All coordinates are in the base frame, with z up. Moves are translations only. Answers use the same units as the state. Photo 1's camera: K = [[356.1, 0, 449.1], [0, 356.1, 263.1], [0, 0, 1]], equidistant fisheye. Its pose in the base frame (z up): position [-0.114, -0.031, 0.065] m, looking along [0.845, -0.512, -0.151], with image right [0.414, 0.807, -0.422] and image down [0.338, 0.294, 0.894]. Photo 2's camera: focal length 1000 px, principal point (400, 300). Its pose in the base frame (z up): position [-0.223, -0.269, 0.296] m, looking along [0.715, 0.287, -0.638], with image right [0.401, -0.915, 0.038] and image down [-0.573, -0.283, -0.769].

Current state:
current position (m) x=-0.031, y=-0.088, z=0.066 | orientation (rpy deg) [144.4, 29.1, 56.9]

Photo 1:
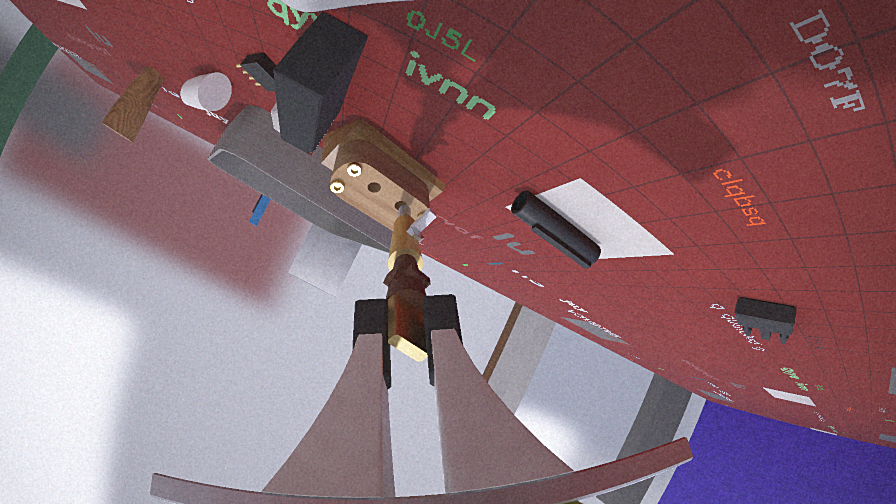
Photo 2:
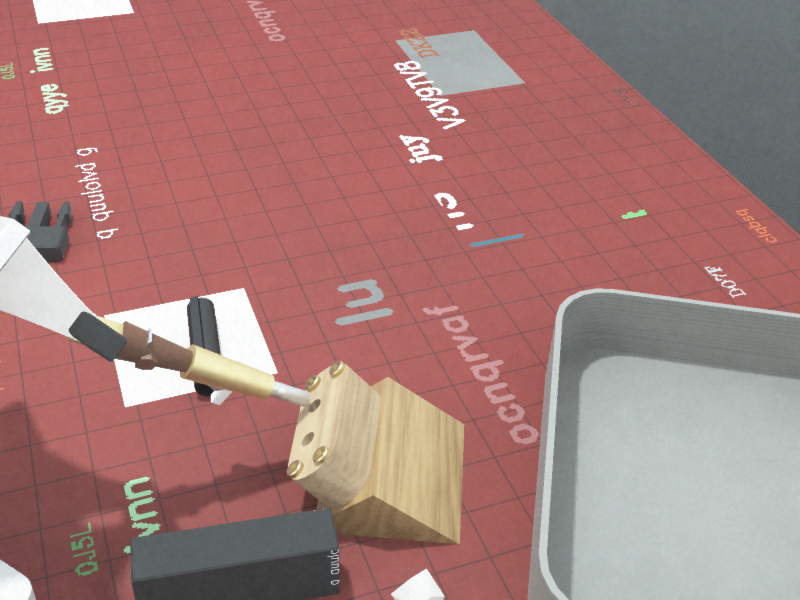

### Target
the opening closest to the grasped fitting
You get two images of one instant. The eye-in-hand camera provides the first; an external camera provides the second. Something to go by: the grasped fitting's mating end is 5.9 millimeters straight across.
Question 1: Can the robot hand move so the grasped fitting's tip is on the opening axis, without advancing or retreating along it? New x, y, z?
x=-0.032, y=-0.089, z=0.067

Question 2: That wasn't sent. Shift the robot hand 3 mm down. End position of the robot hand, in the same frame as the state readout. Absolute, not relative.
x=-0.031, y=-0.088, z=0.063
